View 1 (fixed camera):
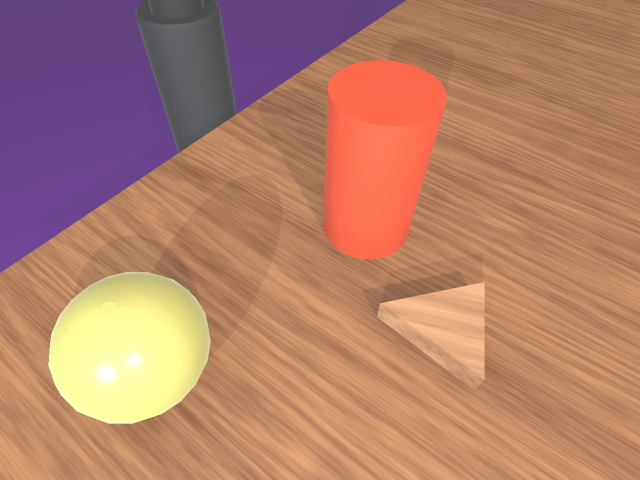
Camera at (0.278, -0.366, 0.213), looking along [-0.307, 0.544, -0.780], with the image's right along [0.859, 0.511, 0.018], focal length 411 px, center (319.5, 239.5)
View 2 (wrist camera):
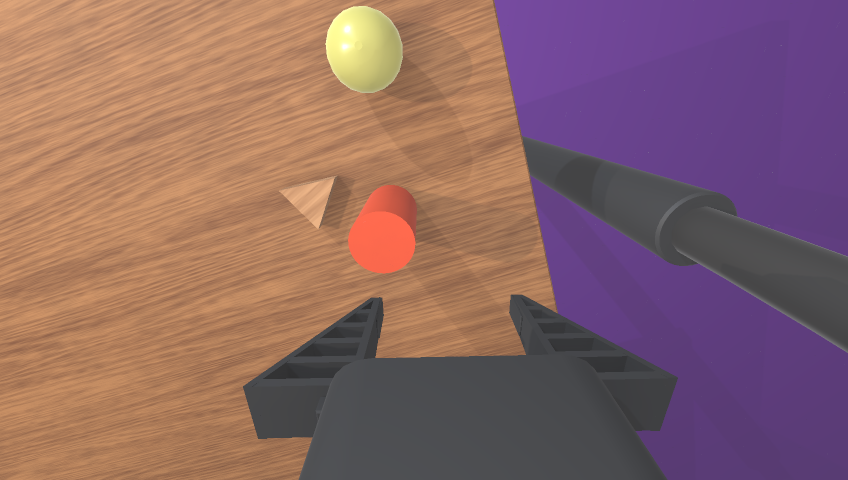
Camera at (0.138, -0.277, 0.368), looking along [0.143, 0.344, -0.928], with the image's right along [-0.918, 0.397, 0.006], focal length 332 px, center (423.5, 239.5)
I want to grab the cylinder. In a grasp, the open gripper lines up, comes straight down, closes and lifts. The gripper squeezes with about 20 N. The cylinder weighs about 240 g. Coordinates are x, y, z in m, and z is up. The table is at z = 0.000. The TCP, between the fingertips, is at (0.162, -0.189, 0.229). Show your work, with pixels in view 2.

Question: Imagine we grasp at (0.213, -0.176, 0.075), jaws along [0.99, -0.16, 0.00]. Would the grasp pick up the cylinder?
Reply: Open fingertips: (360, 252) and (422, 237)
Their height above the table: 0.075 m
Way in: clear.
The fingers overlap it by 0.027 m from their tips.
Width at the pads: 0.055 m
Once gripped, the pads press on it about 15° from head-on.
Weight: about 240 g
Center of mass: (387, 224), 0.013 m horizontally from the middle of where it's gripped
The pads can hold that.
Answer: Yes
